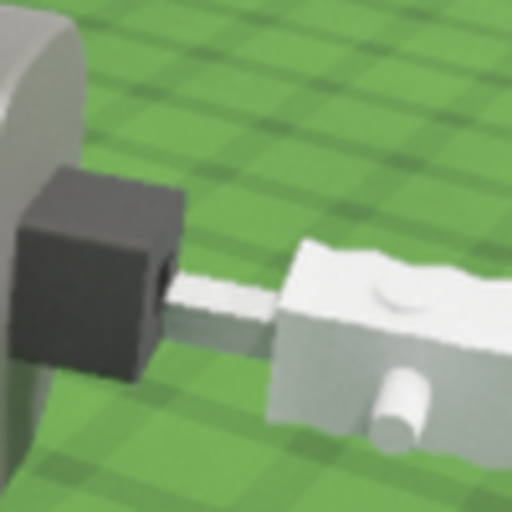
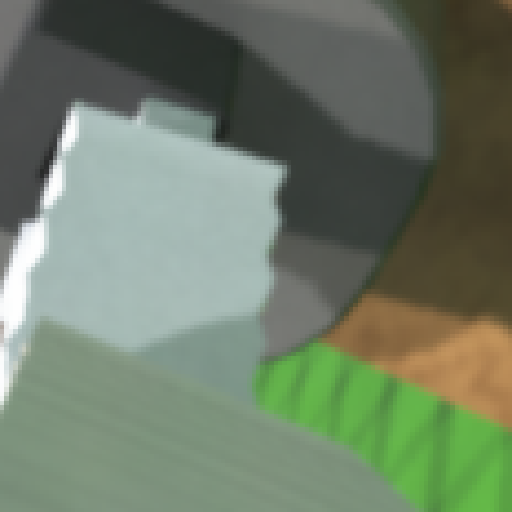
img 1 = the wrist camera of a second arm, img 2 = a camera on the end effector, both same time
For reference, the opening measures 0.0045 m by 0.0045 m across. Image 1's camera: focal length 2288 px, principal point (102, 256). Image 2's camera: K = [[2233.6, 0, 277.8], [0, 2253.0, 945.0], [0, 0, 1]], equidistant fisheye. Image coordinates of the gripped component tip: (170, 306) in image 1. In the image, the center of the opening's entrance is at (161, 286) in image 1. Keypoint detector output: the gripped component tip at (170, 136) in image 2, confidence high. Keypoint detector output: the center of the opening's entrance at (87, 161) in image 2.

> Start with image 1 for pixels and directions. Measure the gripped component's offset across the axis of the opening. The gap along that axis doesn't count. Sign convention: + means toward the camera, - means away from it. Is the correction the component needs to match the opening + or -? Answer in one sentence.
The correction is +.

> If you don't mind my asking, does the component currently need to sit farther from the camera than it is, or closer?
closer
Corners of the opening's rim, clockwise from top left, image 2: (66, 114), (139, 145), (107, 208), (36, 177)
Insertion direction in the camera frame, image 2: [0.05, -0.72, 0.69]
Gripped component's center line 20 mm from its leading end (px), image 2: (133, 312)
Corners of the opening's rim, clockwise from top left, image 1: (171, 250), (166, 299), (152, 322), (157, 272)

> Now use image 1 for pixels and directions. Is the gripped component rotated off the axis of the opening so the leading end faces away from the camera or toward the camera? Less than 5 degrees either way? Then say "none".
none

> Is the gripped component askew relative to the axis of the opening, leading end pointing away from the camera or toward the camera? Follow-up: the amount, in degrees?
0 degrees

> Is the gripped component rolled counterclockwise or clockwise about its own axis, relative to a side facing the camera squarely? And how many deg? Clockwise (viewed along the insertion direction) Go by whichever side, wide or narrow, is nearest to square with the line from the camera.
Can't tell exactly from this view: somewhere between 9 degrees counterclockwise and 58 degrees counterclockwise. A closer look or another angle would help.
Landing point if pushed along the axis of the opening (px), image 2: (171, 135)
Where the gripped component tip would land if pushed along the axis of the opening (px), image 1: (168, 306)
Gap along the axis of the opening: 0.2 mm
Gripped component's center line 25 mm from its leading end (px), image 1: (468, 367)
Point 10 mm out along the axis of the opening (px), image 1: (282, 310)
